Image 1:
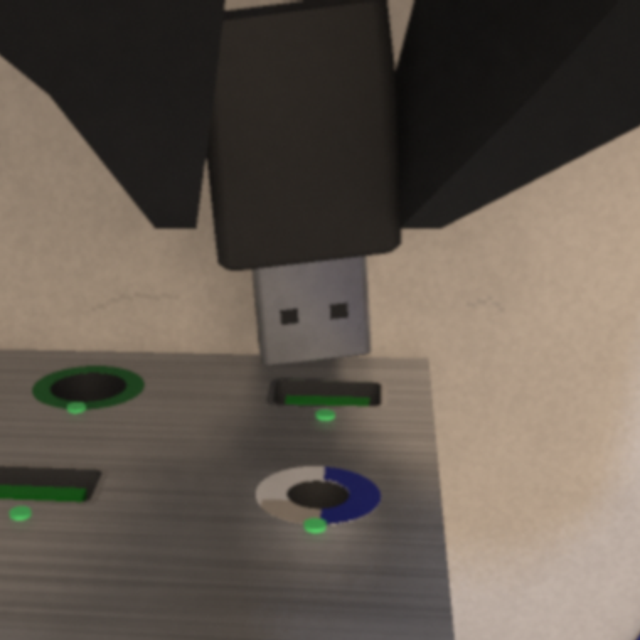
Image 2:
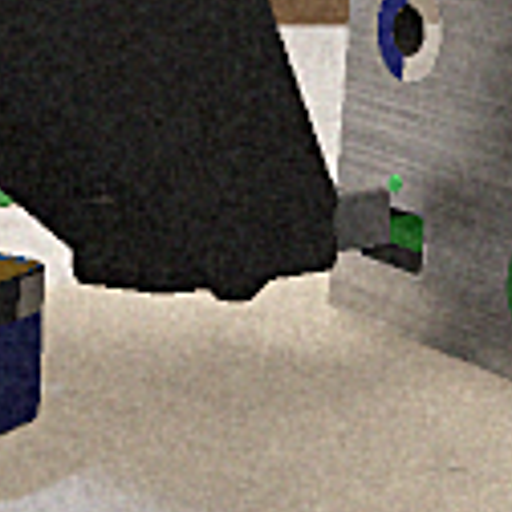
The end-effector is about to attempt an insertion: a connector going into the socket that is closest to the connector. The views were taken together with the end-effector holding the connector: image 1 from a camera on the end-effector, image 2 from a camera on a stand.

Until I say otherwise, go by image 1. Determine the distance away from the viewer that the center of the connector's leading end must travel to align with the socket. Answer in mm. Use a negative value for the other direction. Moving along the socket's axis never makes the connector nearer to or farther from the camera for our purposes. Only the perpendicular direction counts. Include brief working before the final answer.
Image 1: tip at (314,350), socket at (327,393)
Image 2: tip at (357,212), socket at (391,236)
Let g be the gap along the axis, d the offset away from image 1's camera, and s the offset to the right in image 1
s ≈ -1.5 mm
In image 1 it looks 4.5 mm out along the axis: 0.92 g + 0.39 d = 4.5
In image 2 it looks -3.1 mm across the axis (down is positive): 0.97 d - 0.25 s = -3.1
Solving: g = 6.4 mm, d = -3.6 mm
Answer: 3.6
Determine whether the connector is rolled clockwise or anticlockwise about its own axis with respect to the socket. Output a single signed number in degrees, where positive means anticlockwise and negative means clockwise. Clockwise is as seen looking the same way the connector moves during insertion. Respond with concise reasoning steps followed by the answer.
Across its tip, its midline runs from (260,356) to (368,344)
Matched to the socket, that would run from (260,353) to (369,347)
So it's rolled about 9° anticlockwise
Answer: 9
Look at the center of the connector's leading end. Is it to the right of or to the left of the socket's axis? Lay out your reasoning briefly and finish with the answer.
Tip at (314,350), socket at (327,393)
Gap along the axis ≈ 6.4 mm
Pushed straight in, it lands at (313,406)
Its miss has a component of 14.1 px to the left
Scale that way ≈ 9.23 px/mm
Offset = 14.1 / 9.23 = 1.5 mm
Answer: left
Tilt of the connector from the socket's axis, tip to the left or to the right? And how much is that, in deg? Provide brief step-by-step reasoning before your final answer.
Tip at (314,350)
30 mm back along its center line: (292,53)
If it were straight, that would be at (319,52)
The difference has a component of 27.5 px to the left
At about 10.63 px/mm, that's 27.5 / 10.63 = 2.6 mm
Its tail end leans asin(2.6 / 30) = 5° that way, so its tip points to the right
Answer: right, 5 deg
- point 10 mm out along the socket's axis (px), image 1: (329,306)
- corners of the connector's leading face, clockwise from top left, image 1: (258,345), (364,333), (373,355), (262,367)
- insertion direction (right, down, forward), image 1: [0.04, 0.89, 0.46]
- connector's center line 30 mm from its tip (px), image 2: (149,242)
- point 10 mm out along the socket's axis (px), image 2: (322,244)
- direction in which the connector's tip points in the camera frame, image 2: [0.80, -0.15, 0.58]
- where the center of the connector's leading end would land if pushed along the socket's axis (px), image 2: (401,208)
